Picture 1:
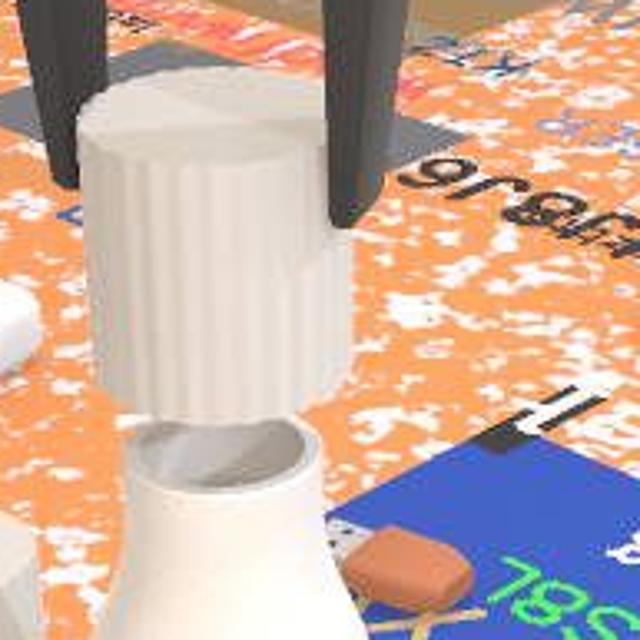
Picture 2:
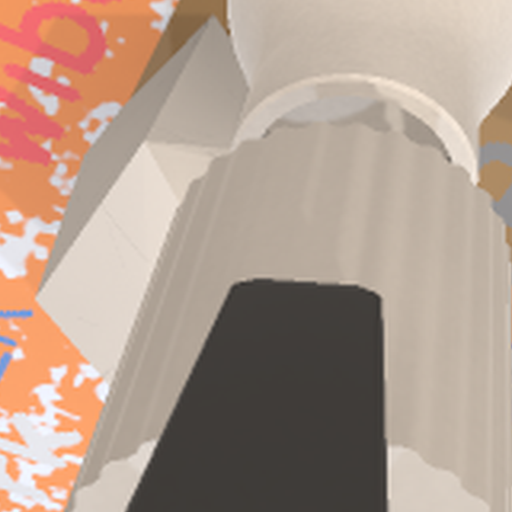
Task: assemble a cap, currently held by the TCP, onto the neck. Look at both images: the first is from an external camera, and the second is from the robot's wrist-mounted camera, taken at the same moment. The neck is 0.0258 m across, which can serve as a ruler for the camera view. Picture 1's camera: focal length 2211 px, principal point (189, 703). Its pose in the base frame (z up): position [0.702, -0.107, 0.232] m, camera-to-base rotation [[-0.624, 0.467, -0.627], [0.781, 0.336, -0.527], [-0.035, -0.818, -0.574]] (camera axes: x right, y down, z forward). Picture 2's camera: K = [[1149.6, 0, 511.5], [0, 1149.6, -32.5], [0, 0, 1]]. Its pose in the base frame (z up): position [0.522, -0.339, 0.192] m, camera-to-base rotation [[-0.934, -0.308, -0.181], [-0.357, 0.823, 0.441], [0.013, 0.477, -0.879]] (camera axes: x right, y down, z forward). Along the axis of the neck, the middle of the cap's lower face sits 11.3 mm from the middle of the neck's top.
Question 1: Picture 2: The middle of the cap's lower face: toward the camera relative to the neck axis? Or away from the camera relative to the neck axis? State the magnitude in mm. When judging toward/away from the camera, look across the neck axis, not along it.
away, 0.3 mm
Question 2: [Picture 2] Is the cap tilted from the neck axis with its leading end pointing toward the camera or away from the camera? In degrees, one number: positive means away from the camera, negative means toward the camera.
0
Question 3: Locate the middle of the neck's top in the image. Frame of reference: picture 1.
(221, 446)
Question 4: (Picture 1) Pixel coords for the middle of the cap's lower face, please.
(222, 365)
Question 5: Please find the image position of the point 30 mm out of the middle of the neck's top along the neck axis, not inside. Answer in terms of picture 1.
(215, 222)
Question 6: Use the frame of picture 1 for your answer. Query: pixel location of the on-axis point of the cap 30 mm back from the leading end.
(215, 130)
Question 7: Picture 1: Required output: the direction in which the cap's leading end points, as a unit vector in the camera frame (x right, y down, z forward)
[0.04, 0.82, 0.58]
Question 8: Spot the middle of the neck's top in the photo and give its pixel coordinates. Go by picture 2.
(353, 180)
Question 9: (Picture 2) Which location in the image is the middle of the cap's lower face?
(341, 259)
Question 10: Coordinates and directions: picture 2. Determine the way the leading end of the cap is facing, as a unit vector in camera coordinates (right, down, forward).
[-0.01, -0.48, 0.88]
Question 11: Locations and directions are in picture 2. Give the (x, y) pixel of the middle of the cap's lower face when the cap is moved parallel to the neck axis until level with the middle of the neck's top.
(354, 183)
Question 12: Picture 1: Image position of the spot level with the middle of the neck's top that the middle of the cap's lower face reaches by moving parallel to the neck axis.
(224, 446)
